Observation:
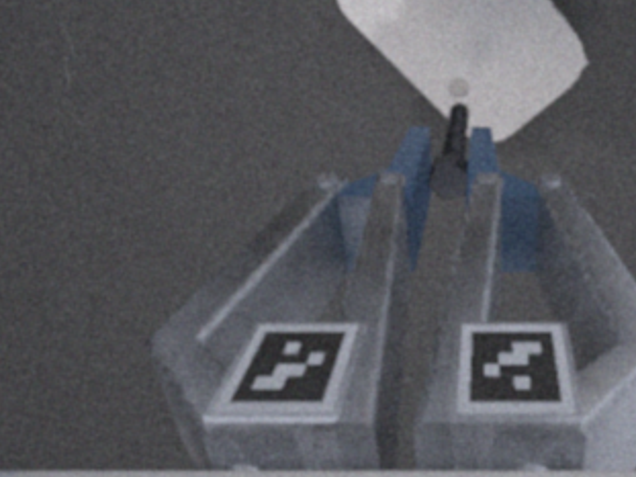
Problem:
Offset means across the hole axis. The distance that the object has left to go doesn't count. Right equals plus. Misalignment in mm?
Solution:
2 mm
